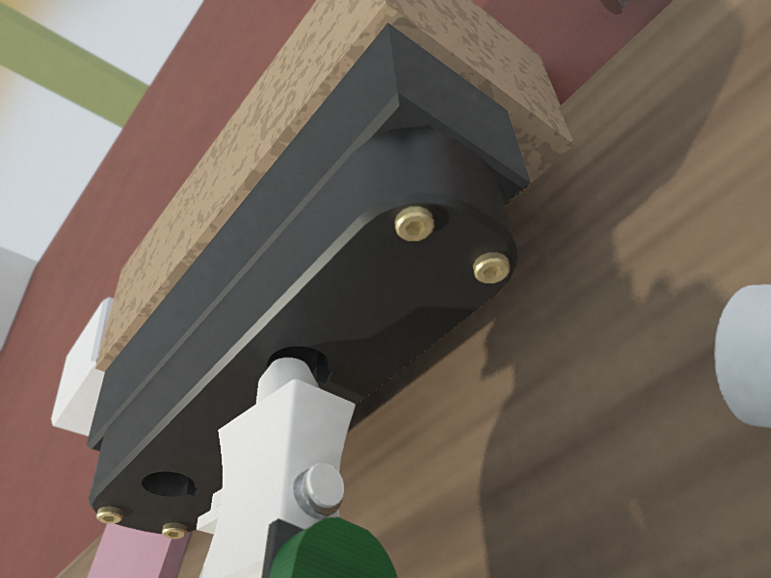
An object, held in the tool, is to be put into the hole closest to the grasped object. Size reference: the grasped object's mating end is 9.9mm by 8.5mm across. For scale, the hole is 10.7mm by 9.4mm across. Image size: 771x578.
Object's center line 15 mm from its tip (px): x=281, y=461
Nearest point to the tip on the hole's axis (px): x=298, y=371
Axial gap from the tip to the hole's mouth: 1.0 mm
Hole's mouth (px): x=298, y=365

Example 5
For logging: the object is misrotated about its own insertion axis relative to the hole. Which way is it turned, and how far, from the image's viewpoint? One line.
clockwise 3 degrees

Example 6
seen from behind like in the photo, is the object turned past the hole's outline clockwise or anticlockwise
clockwise

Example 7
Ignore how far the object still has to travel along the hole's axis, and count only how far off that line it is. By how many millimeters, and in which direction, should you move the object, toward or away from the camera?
0.7 mm away from the camera

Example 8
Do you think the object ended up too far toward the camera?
Yes
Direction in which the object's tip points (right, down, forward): [-0.01, -0.78, 0.63]
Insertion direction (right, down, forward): [-0.06, -0.73, 0.68]

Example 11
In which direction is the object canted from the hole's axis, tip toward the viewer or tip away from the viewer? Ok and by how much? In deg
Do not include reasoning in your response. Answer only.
5° toward

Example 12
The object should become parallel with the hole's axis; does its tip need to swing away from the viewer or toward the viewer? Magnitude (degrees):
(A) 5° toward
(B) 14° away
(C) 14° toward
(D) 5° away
D
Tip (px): x=289, y=368

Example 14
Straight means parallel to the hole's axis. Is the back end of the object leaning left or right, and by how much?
Left, 3°
